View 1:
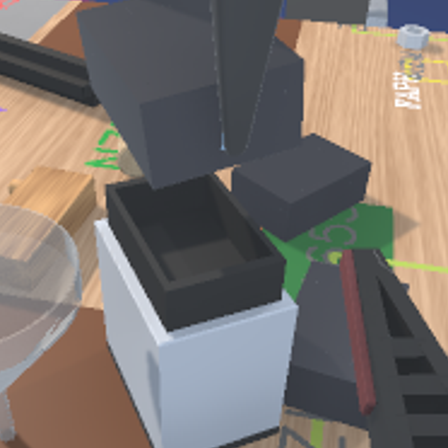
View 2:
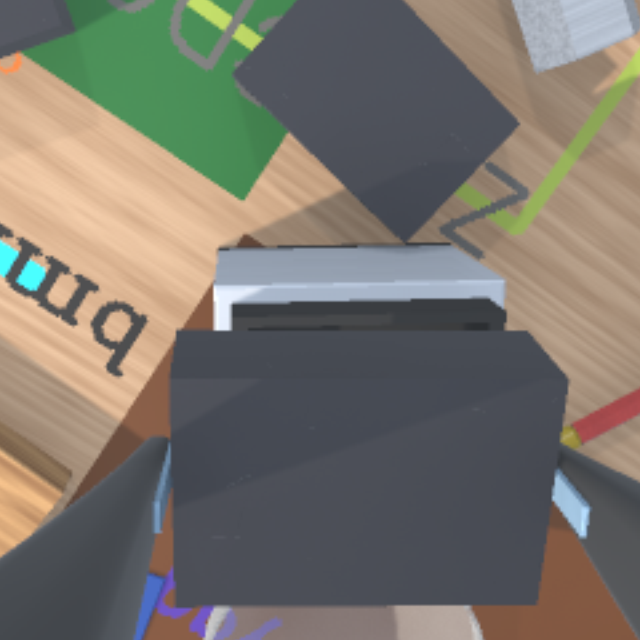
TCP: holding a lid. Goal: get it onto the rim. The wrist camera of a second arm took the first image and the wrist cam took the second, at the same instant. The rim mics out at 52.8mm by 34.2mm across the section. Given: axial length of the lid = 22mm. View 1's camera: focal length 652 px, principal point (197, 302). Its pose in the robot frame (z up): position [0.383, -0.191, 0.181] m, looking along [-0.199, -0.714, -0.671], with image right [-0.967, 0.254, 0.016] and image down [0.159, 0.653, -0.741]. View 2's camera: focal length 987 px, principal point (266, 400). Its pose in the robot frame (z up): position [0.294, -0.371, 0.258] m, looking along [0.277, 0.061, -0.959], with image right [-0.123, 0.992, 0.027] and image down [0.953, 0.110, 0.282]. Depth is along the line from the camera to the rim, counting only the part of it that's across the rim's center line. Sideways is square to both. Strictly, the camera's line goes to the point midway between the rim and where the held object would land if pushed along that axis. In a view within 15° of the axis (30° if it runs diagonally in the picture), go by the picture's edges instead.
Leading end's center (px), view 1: (187, 115)
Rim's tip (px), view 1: (189, 219)
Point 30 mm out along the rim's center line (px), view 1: (190, 121)
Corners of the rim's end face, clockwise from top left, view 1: (104, 184), (207, 163), (286, 260), (165, 291)
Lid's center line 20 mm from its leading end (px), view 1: (179, 39)
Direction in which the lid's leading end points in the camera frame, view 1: [0.08, 0.71, 0.70]
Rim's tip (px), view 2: (368, 400)
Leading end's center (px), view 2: (347, 437)
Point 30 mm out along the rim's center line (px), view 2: (390, 451)
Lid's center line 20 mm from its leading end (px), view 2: (362, 493)
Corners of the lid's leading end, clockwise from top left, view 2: (176, 329), (527, 330), (502, 534), (181, 535)
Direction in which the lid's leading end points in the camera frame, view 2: [-0.03, -0.39, 0.92]
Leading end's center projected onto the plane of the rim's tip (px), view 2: (332, 391)
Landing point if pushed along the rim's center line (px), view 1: (186, 205)
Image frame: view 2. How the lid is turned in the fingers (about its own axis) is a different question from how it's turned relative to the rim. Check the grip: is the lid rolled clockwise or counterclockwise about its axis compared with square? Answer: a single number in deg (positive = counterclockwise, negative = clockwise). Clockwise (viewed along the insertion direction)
-0.2
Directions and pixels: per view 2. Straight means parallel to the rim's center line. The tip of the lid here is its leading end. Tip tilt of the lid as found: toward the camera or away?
As found, the tip is tilted 6.1° toward the camera.
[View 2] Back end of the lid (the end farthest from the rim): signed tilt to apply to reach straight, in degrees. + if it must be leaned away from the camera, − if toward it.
-6.1°
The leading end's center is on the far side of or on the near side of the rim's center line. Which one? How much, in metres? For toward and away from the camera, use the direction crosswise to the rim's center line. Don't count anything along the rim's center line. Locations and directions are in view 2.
Near side, 0.0044 m
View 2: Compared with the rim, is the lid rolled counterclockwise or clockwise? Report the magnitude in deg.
Clockwise, 1.6 degrees
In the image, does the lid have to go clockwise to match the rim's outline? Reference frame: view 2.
No.
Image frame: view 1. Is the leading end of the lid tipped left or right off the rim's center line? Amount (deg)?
Right, 5.8 degrees
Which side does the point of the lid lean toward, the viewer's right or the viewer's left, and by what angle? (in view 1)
The viewer's right, 5.8°
